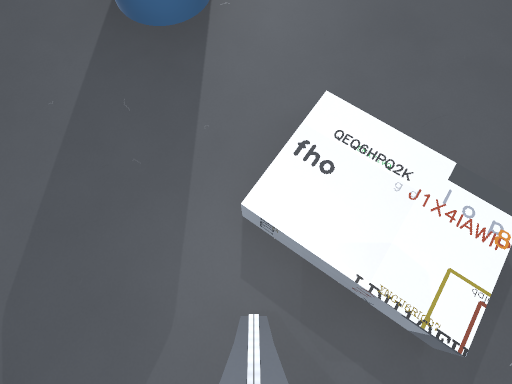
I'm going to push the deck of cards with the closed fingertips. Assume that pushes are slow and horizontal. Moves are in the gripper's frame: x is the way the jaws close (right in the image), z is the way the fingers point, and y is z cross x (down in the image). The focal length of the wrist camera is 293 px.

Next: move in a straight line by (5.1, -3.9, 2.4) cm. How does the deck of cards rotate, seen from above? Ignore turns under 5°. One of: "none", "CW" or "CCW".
none
